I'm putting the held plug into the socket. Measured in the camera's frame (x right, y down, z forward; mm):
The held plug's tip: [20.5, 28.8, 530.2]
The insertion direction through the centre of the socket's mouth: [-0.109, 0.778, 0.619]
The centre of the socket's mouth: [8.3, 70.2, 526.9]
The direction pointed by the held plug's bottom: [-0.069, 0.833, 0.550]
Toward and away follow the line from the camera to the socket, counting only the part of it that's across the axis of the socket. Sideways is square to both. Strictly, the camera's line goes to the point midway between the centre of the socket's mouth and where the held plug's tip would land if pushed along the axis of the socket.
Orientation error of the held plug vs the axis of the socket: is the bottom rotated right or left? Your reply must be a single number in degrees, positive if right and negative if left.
3

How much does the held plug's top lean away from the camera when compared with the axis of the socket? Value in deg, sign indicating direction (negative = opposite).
5

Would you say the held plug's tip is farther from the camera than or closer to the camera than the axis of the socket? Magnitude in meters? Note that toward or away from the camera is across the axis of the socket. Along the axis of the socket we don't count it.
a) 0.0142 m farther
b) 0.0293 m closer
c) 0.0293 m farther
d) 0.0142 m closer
c

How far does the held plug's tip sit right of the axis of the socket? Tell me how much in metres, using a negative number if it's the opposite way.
0.0048
